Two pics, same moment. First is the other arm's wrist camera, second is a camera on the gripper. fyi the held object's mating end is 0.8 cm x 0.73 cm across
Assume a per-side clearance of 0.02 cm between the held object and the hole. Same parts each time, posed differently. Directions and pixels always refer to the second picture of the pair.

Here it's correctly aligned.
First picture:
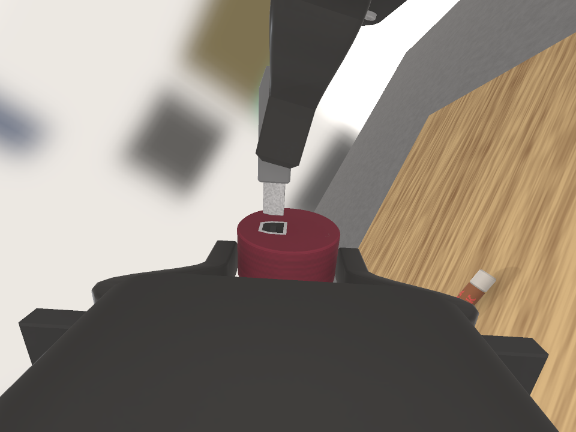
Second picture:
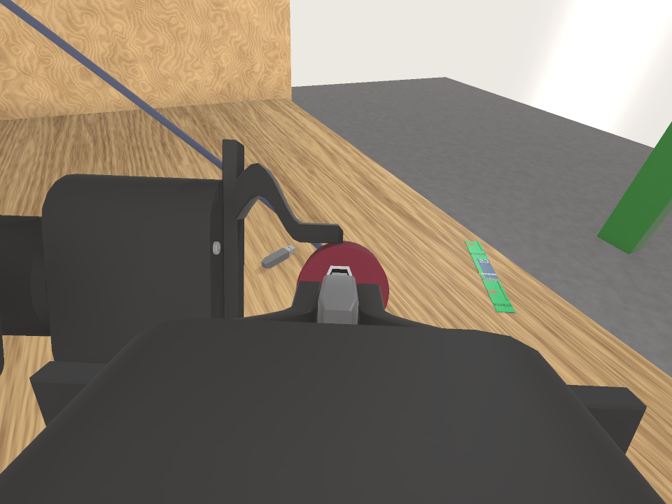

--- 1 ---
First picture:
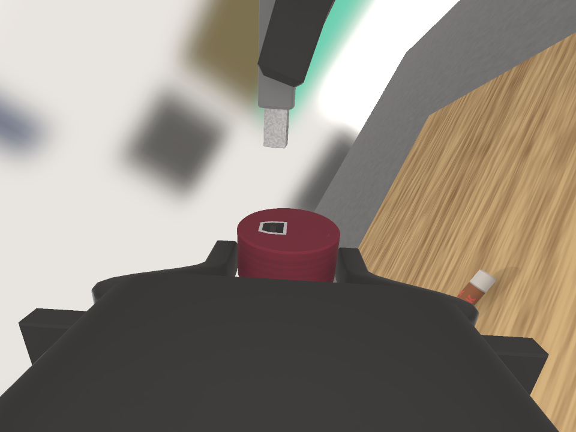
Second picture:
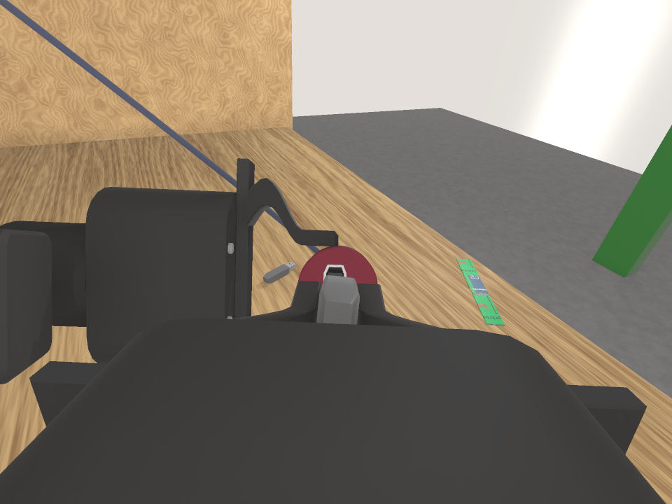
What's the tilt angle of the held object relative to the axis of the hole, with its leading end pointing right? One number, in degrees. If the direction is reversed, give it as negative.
0
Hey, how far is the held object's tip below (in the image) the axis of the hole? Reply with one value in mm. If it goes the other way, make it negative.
-0.1
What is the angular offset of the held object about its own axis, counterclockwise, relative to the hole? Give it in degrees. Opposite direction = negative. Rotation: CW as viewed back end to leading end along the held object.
-4
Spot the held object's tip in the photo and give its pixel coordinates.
(339, 285)
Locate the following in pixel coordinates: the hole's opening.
(335, 275)

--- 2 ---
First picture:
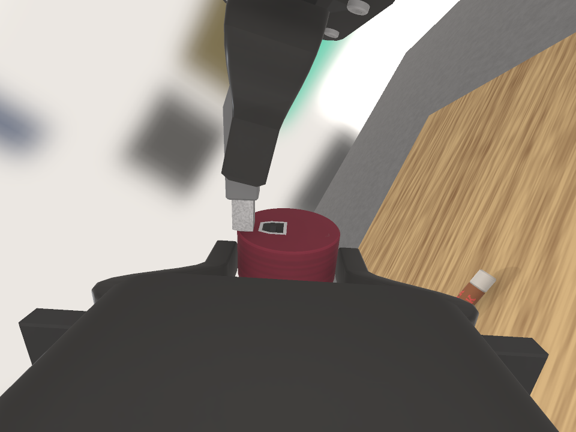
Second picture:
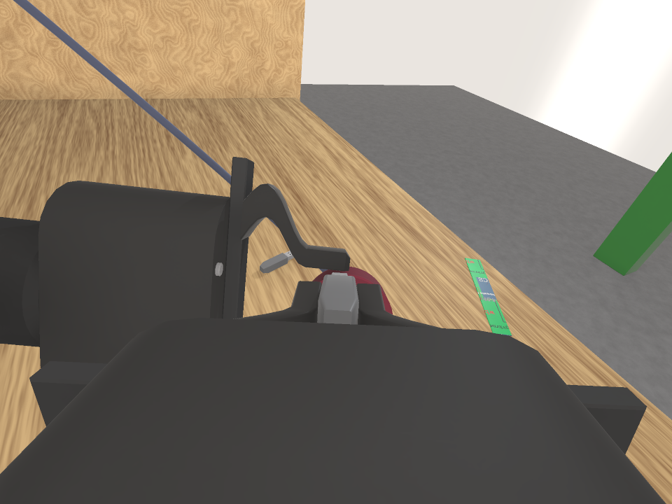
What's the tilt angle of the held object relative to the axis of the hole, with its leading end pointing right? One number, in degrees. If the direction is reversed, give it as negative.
0
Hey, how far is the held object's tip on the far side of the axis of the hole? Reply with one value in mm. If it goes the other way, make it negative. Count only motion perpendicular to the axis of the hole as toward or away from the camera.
-10.6
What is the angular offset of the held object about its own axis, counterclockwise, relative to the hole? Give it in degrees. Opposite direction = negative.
+3
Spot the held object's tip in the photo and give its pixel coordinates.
(339, 281)
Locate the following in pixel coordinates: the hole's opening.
(343, 307)

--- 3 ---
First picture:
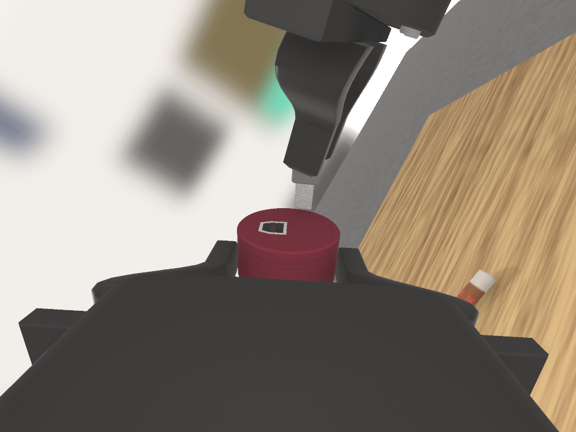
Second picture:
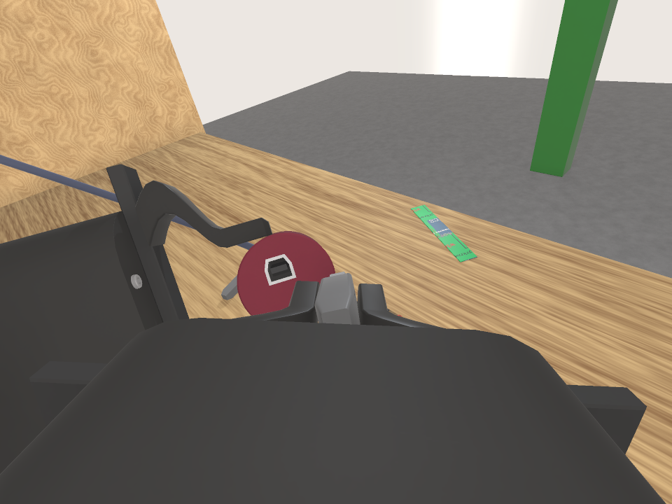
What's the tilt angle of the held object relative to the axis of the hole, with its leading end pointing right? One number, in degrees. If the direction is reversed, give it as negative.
+8
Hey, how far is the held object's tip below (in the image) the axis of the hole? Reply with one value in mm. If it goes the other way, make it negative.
+5.1
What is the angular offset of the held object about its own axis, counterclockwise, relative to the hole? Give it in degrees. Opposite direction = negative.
-4
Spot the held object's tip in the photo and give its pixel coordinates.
(339, 281)
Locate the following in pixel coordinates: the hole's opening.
(278, 269)

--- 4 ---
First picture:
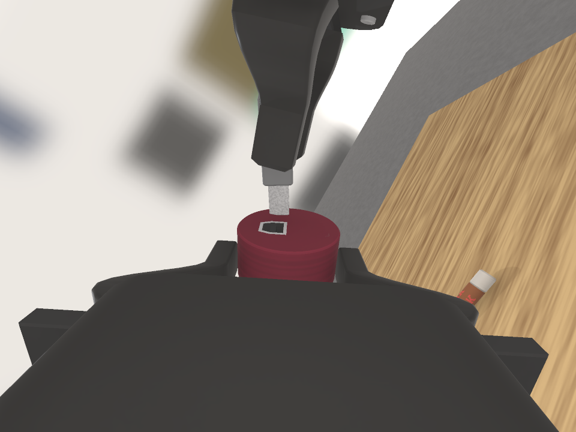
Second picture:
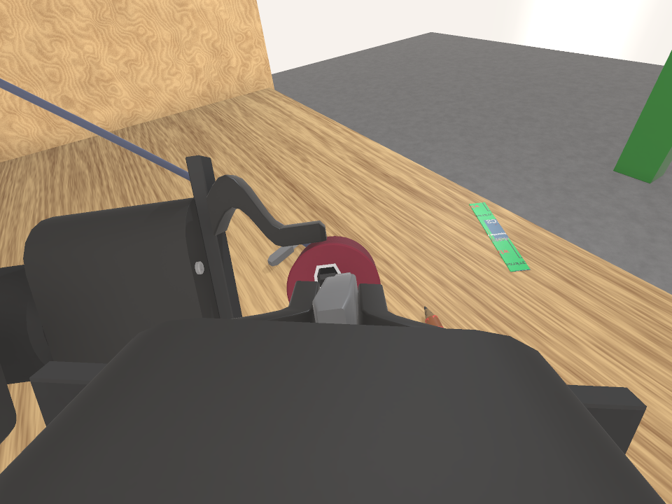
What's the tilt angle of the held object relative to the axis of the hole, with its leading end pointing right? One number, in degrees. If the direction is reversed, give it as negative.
+4
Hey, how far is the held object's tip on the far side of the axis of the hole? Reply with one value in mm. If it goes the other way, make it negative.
+0.3
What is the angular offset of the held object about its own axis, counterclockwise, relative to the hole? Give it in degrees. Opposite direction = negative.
+1
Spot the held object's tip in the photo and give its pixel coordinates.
(344, 282)
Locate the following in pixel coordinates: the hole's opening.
(327, 276)

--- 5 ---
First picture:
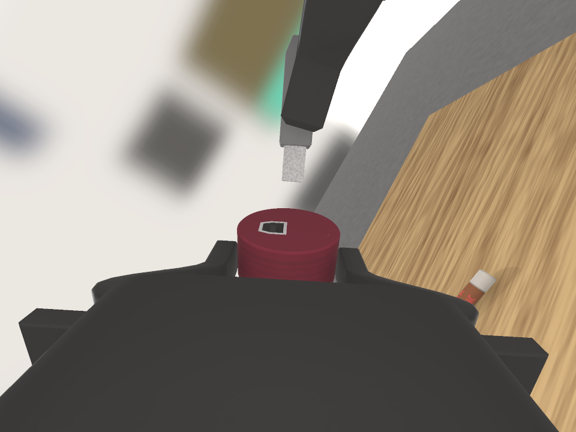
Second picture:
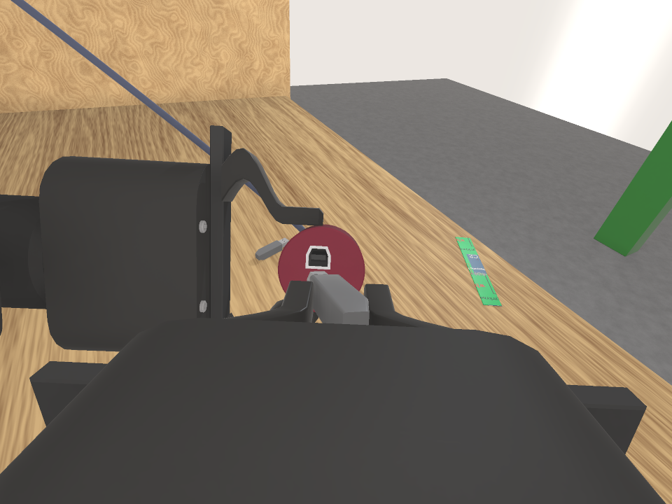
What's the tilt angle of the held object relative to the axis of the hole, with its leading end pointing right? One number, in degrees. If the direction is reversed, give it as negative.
-17
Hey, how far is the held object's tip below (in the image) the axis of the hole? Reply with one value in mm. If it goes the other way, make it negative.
+6.1
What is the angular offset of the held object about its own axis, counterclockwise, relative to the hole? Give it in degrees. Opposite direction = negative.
+1
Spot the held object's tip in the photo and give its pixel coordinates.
(317, 280)
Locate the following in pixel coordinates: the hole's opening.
(318, 257)
